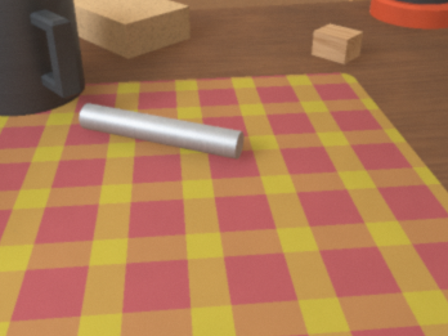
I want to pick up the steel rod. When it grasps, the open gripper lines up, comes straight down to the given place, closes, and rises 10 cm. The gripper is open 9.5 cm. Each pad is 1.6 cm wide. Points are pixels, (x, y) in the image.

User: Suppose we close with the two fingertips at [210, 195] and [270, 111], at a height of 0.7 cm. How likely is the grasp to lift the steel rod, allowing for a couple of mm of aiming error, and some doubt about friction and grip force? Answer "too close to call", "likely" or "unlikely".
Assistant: too close to call
